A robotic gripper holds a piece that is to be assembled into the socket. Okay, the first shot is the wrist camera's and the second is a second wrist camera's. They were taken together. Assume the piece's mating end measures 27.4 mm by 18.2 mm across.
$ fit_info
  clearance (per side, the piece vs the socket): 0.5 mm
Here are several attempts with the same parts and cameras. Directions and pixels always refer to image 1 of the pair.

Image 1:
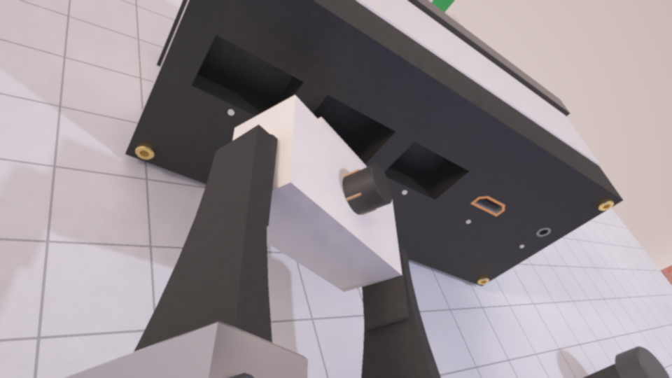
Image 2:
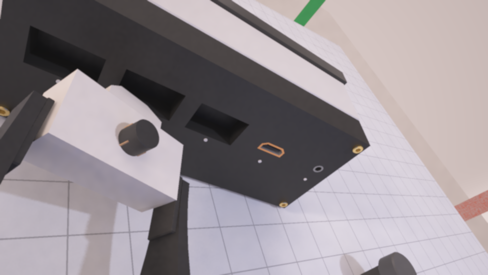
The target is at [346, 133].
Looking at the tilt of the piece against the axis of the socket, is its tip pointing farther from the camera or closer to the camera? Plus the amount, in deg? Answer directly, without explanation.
Closer, 6 degrees
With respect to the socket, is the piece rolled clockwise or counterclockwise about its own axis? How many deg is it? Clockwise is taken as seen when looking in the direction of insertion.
Clockwise, 23 degrees
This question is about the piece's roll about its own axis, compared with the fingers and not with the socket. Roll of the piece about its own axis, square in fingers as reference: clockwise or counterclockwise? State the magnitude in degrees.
Clockwise, 3 degrees
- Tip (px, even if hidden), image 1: [321, 138]

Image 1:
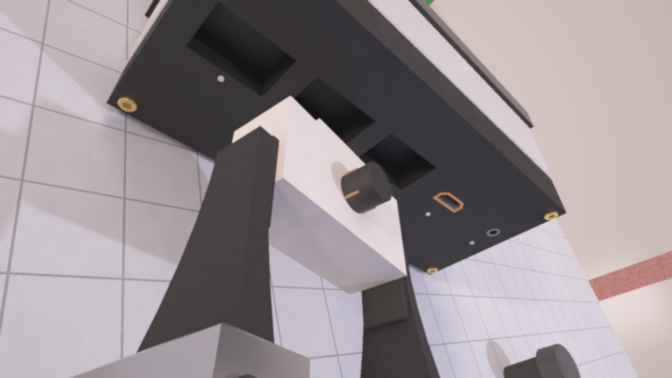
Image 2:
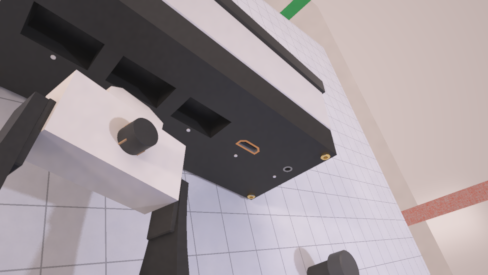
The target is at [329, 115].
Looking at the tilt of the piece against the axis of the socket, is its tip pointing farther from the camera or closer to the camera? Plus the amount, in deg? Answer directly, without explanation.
0 degrees
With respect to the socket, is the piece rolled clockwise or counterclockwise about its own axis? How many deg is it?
Clockwise, 11 degrees
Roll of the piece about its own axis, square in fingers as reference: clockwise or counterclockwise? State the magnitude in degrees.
0 degrees
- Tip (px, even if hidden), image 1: [323, 141]

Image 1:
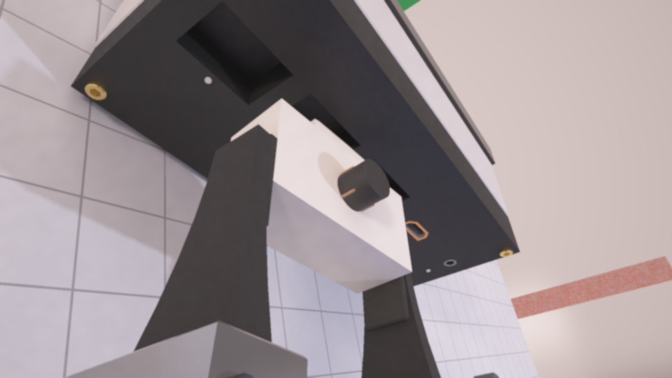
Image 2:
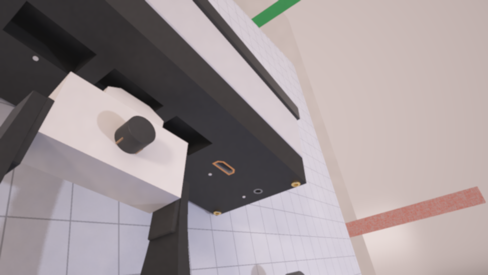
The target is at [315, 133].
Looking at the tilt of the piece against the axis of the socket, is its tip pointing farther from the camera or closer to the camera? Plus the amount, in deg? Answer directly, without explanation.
0 degrees
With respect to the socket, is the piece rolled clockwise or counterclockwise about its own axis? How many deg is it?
Counterclockwise, 5 degrees
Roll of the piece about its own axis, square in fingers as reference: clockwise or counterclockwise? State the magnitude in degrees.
Counterclockwise, 5 degrees
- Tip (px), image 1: [323, 141]

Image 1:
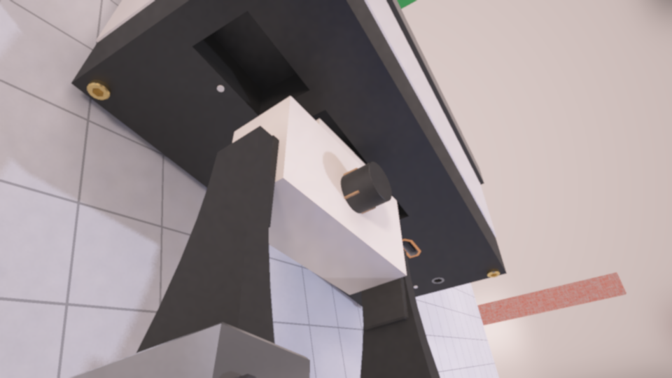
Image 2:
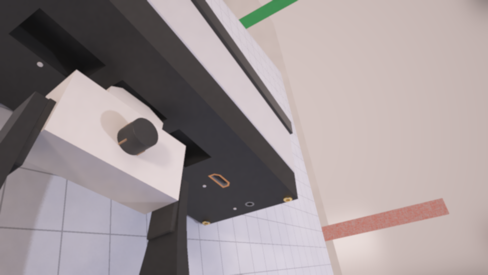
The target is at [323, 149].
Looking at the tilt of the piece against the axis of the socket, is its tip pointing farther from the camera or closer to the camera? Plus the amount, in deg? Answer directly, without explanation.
0 degrees
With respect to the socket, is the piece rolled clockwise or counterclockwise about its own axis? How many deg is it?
Counterclockwise, 5 degrees
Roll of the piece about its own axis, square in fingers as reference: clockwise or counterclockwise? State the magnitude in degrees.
0 degrees
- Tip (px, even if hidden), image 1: [323, 141]

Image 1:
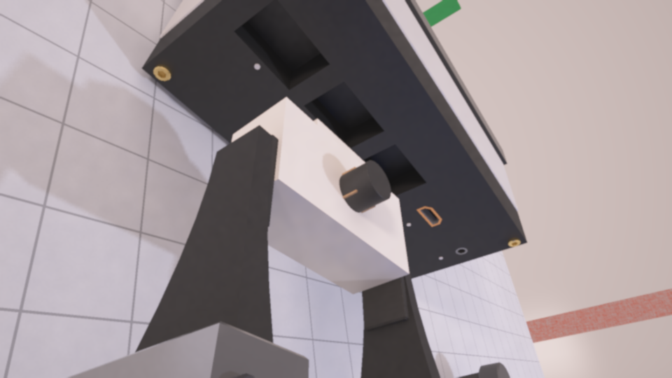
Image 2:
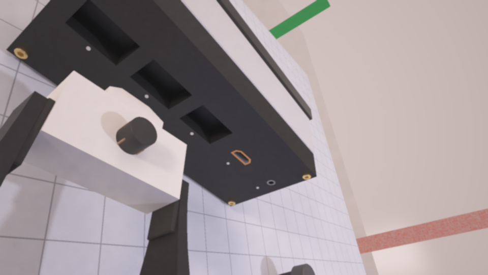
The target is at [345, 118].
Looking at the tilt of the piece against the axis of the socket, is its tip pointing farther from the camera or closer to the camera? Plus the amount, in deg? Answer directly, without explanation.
Closer, 2 degrees
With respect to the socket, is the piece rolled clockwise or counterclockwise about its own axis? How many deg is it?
Counterclockwise, 2 degrees
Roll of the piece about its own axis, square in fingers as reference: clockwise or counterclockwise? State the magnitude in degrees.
Counterclockwise, 2 degrees
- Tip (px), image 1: [323, 141]

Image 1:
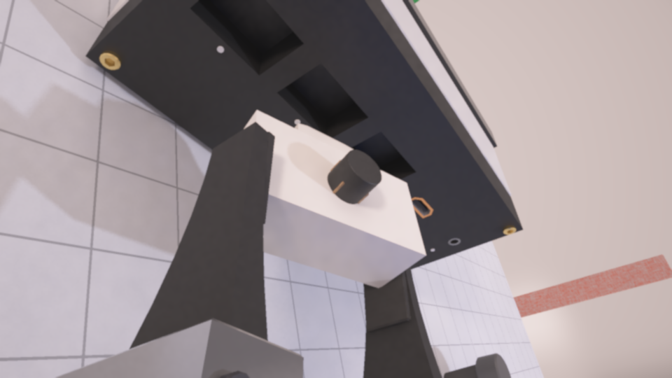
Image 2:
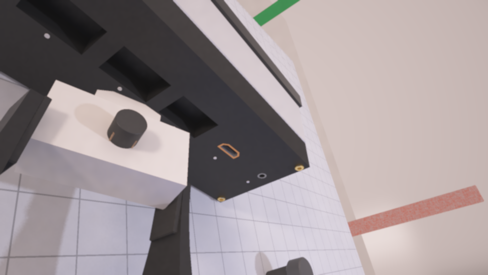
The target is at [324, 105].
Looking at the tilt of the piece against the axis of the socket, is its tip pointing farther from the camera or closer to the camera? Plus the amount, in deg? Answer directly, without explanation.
Farther, 2 degrees
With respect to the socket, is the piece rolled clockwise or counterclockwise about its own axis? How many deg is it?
Counterclockwise, 18 degrees
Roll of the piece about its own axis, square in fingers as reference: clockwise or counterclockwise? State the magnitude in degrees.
Counterclockwise, 18 degrees
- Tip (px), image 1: [318, 144]
